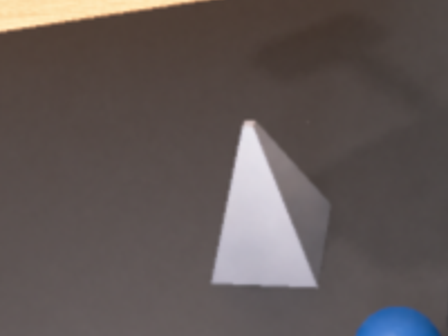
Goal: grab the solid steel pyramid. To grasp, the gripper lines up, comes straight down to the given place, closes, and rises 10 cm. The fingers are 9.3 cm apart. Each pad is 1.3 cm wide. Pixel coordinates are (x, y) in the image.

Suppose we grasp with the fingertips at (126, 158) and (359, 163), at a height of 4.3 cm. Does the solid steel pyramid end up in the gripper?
Yes
